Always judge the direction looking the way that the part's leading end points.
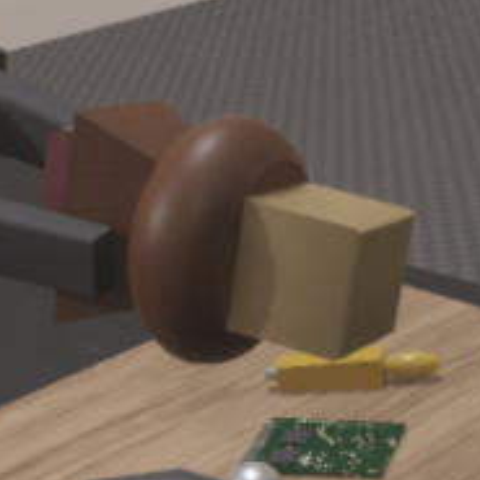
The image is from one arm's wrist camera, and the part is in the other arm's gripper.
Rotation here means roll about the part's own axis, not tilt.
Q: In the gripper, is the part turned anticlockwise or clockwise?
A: anticlockwise
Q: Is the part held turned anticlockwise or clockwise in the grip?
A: anticlockwise
